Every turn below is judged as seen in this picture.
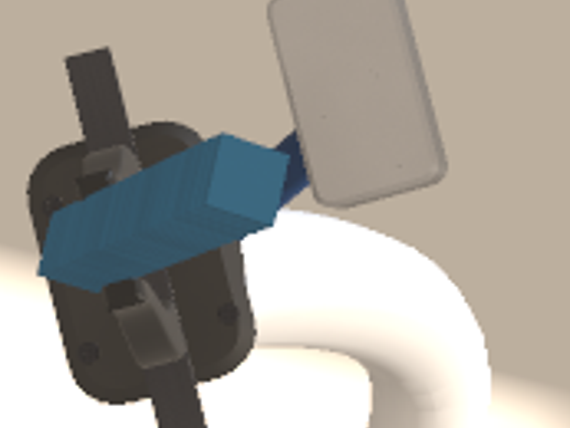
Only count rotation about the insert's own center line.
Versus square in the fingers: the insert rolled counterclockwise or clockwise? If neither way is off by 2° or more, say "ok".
Clockwise
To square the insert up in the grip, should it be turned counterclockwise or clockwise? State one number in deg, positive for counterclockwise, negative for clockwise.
+29
